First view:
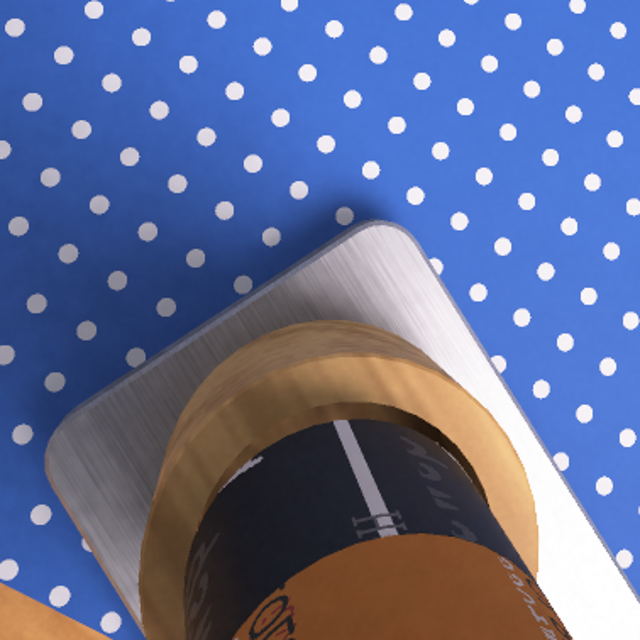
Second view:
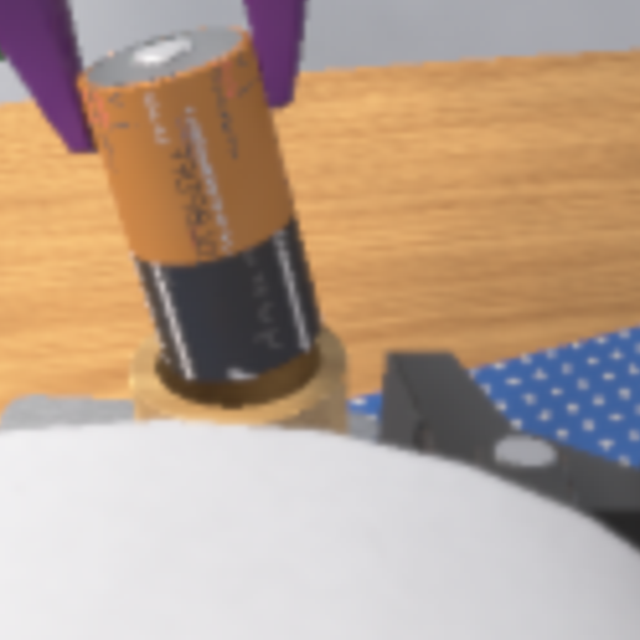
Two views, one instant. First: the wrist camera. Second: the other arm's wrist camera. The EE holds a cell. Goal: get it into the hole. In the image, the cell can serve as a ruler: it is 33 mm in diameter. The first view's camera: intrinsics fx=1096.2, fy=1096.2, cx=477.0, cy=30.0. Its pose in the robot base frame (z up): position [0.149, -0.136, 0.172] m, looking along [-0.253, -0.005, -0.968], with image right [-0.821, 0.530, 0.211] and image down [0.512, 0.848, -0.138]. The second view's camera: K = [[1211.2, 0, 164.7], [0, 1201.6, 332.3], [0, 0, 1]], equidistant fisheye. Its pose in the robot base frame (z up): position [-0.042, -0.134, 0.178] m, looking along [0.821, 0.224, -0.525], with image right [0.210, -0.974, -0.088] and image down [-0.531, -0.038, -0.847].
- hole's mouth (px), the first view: (347, 559)
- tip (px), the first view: (341, 569)
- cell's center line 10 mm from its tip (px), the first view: (358, 620)
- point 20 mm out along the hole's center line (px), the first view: (367, 629)
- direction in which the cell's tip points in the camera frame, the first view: [-0.28, -0.04, 0.96]
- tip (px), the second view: (243, 338)
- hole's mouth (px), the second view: (238, 360)
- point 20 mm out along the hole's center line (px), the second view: (232, 275)
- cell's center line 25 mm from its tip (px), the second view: (212, 229)
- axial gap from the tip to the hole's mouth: 0.50 cm
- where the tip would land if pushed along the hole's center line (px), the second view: (244, 359)
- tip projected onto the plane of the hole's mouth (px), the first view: (337, 554)

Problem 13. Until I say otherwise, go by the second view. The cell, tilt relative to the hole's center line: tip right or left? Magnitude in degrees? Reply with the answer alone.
right, 10 deg

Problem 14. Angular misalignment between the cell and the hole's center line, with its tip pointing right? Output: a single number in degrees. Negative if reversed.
10

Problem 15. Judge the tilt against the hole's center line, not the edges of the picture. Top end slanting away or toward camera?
away

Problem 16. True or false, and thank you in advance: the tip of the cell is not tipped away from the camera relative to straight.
True

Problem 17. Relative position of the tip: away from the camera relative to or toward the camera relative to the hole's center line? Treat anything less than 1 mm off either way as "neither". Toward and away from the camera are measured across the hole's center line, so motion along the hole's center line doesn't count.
neither

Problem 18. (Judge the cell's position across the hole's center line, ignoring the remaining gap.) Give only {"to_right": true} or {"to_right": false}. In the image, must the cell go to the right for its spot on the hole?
{"to_right": false}

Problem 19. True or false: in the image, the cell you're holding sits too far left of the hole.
False
